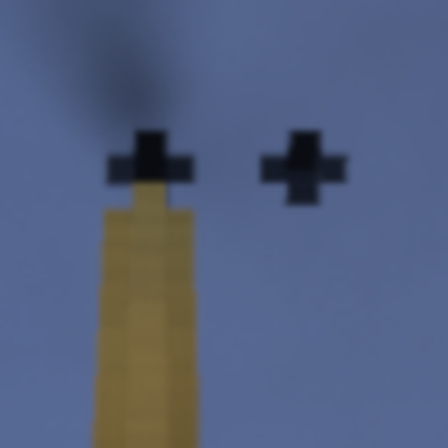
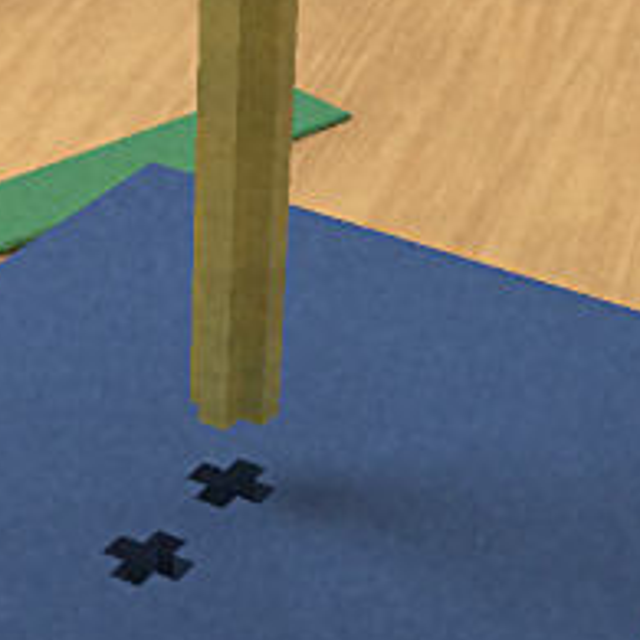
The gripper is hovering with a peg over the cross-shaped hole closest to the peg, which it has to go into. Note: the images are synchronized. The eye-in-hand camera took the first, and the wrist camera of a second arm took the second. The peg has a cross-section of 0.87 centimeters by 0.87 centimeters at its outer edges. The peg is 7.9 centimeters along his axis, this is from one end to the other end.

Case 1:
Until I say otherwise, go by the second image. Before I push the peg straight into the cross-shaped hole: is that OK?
Yes. It's lined up and straight, so push it straight in.
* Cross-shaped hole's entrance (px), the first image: (150, 169)
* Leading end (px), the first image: (148, 223)
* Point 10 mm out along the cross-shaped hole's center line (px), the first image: (149, 226)
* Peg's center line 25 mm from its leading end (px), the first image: (146, 392)
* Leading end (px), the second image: (234, 406)
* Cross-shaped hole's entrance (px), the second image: (230, 483)
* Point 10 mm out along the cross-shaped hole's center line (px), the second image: (233, 403)
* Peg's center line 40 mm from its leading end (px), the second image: (246, 52)
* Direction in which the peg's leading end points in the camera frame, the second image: [-0.07, 0.85, 0.52]
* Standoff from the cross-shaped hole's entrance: 9.6 mm
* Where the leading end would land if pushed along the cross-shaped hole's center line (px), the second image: (231, 482)
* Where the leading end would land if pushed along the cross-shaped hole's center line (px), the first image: (149, 169)
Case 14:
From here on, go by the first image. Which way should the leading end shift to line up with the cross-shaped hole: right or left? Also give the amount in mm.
Right, 0.1 mm
